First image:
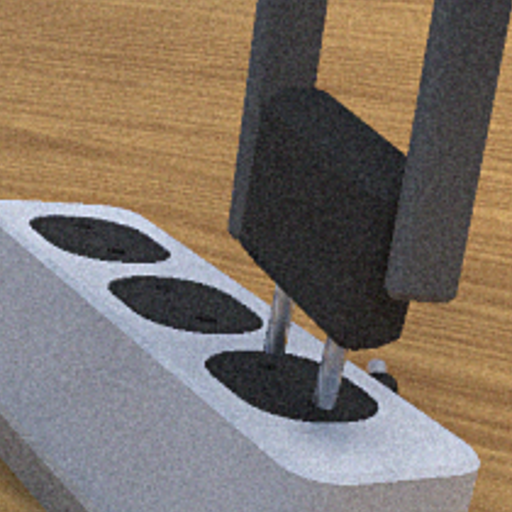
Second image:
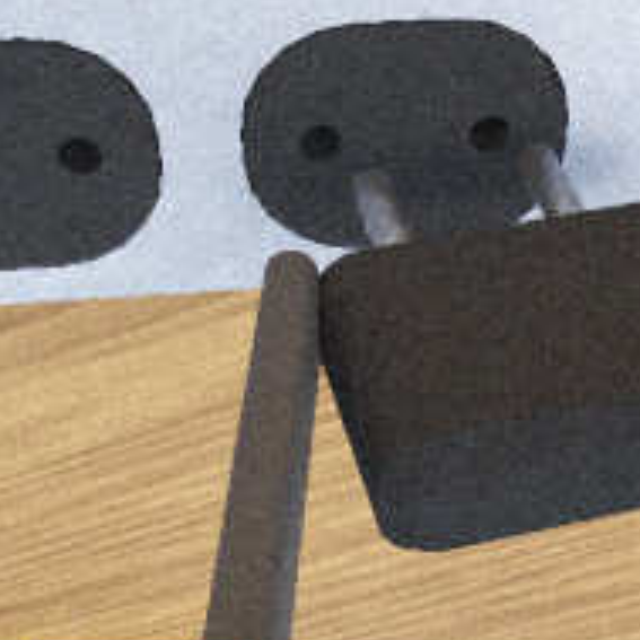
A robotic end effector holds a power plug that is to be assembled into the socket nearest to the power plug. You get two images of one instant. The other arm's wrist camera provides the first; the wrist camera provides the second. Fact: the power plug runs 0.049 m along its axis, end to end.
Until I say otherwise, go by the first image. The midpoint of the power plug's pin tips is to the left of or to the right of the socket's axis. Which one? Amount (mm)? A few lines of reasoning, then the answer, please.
Tip at (297, 378), socket at (291, 384)
Gap along the axis ≈ 3.4 mm
Pushed straight in, it lands at (295, 394)
Its miss has a component of 4.8 px to the right
Scale that way ≈ 5.21 px/mm
Offset = 4.8 / 5.21 = 0.9 mm
Answer: Right, 0.9 mm
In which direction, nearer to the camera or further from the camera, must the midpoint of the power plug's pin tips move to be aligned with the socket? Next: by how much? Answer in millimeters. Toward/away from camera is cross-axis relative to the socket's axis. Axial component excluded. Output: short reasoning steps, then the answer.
The first image: tip at (297, 378), socket at (291, 384)
The second image: tip at (452, 169), socket at (406, 138)
Let g be the gap along the axis, d the offset away from the first image's camera, and s the offset to the right in the first image
s ≈ 0.9 mm
In the first image it looks 1.4 mm out along the axis: 0.94 g + 0.34 d = 1.4
In the second image it looks 4.3 mm out along the axis: 0.53 g - 0.59 d - 0.61 s = 4.3
Solving: g = 3.4 mm, d = -5.2 mm
Answer: Further, 5.2 mm
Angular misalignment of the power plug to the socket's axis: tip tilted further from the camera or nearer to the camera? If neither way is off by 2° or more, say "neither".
Further
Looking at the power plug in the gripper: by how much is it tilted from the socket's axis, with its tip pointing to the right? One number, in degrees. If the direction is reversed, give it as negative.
-2
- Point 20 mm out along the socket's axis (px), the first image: (309, 285)
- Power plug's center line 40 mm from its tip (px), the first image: (341, 179)
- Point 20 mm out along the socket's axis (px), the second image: (426, 241)
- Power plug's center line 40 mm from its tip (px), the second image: (572, 416)
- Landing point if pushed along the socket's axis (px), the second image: (448, 153)
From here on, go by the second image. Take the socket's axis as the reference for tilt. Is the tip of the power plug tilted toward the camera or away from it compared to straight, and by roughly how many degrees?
Toward the camera, 6°
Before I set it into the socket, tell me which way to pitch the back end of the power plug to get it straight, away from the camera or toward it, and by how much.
Toward the camera by 6°
